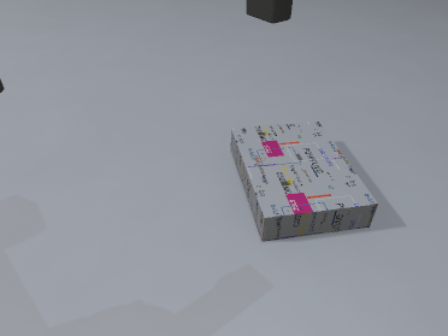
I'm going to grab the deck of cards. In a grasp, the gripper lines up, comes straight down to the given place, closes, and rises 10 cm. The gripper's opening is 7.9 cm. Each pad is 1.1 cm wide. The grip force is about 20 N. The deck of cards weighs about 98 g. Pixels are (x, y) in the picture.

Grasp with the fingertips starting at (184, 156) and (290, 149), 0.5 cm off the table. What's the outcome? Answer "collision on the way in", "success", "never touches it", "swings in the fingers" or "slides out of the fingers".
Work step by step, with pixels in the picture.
Way in: a finger hits the deck of cards at (292, 128).
Answer: collision on the way in
